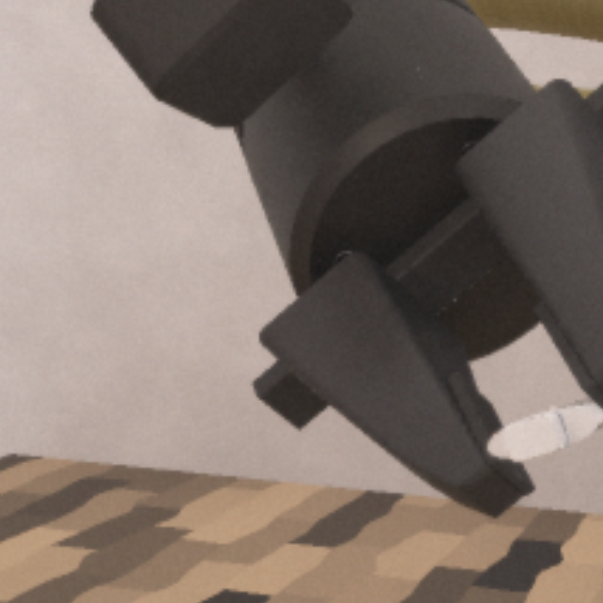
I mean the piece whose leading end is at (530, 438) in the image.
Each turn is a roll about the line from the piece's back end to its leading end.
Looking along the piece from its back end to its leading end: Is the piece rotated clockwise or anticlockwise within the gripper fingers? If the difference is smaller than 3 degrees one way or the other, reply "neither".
Anticlockwise

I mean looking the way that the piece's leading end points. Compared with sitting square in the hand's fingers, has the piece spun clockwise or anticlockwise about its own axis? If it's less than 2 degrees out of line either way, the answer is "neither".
Anticlockwise

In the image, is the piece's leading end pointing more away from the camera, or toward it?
Toward

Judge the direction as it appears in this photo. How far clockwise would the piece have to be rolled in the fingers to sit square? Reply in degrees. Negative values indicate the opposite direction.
-22.5
